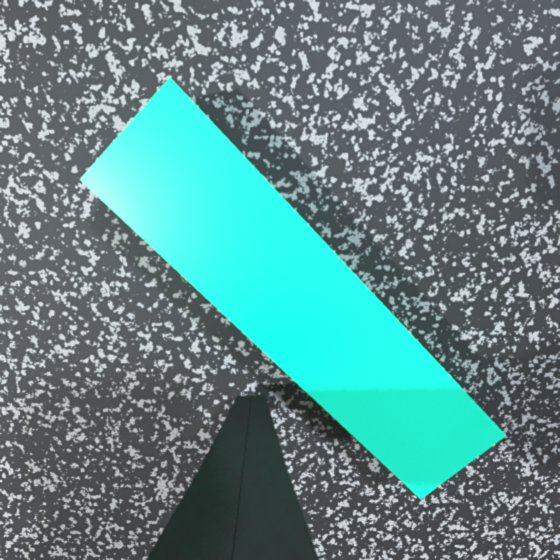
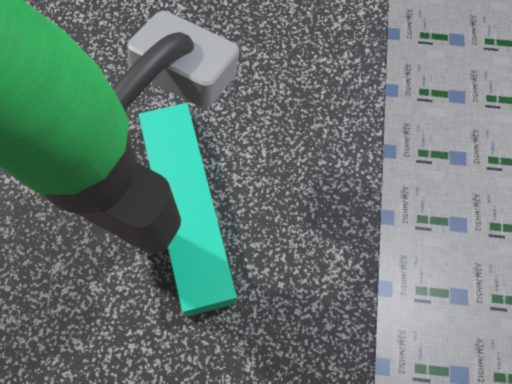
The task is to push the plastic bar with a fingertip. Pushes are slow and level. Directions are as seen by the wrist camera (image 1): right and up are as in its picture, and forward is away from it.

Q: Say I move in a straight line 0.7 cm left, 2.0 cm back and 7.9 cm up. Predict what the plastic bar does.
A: It slides, and turns clockwise by about 20° (seen from above).

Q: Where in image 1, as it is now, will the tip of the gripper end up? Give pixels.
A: (228, 208)

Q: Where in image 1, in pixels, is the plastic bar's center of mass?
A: (310, 309)

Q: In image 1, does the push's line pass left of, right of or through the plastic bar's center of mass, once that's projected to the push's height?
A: Left of it

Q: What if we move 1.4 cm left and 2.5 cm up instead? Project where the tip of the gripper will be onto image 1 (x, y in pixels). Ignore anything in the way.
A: (218, 346)
